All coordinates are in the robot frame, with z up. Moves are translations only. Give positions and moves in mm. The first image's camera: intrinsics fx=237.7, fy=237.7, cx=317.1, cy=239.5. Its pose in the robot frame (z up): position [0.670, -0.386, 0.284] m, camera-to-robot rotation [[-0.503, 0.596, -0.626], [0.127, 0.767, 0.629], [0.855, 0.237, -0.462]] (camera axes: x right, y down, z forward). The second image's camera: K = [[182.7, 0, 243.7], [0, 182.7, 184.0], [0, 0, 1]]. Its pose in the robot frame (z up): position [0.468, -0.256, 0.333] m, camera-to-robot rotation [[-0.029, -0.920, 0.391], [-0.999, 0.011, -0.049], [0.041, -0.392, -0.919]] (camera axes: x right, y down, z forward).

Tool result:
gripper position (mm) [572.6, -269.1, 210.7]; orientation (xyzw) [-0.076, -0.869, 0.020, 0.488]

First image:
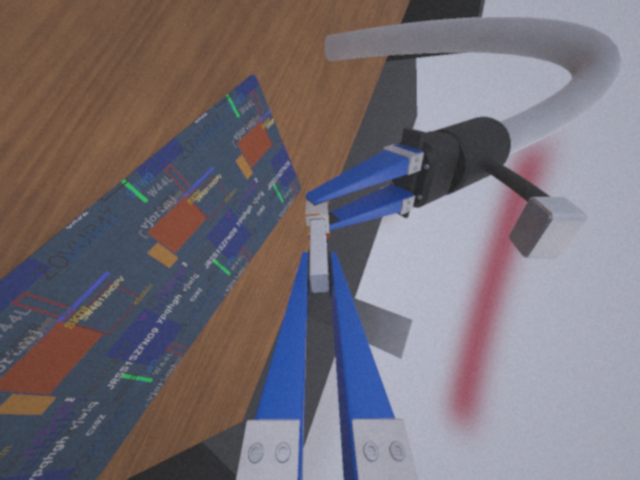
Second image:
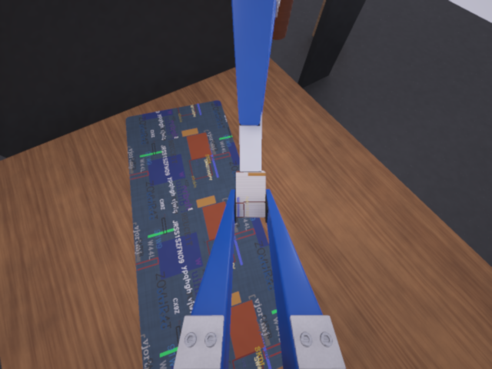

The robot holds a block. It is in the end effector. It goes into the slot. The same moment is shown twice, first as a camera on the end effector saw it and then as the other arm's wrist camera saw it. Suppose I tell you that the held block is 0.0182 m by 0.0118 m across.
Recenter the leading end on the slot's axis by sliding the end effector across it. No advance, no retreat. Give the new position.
[572.6, -269.2, 210.7]
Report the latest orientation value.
[-0.076, -0.869, 0.020, 0.488]
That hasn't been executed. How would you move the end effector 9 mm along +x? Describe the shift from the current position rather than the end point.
[9.0, 0.0, 0.0]
